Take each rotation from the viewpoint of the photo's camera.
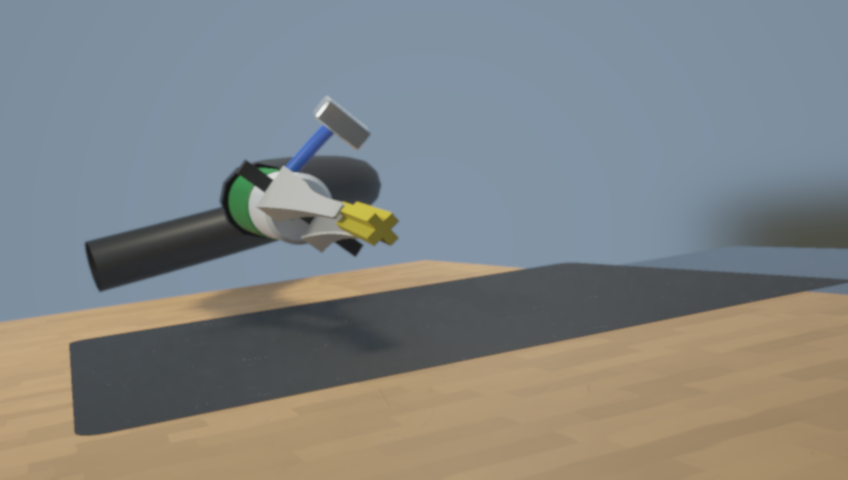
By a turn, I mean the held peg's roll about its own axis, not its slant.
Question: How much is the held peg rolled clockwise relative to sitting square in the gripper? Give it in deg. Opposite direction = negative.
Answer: +10
